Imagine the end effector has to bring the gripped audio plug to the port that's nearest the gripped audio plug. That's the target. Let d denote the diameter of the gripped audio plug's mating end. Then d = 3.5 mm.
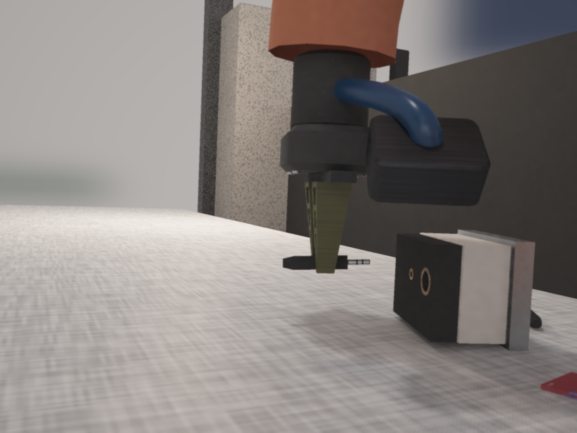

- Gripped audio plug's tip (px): x=370, y=261
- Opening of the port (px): x=411, y=274
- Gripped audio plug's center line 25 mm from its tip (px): x=329, y=262
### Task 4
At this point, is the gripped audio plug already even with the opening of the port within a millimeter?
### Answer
No
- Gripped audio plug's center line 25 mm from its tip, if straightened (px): x=330, y=260
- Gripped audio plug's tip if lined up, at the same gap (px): x=370, y=273
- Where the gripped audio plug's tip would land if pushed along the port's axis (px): x=410, y=263
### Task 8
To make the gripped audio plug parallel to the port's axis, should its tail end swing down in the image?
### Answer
No
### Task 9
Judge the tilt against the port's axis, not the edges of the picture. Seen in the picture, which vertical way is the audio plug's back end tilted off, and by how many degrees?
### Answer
Down, 2°
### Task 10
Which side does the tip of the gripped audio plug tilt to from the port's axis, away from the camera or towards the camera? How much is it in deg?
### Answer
9° towards
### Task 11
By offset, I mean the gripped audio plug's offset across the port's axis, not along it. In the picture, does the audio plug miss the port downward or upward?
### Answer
It misses upward in the picture.
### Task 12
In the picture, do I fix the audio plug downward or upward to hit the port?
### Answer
Fix it downward in the picture.
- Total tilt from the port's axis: 10°
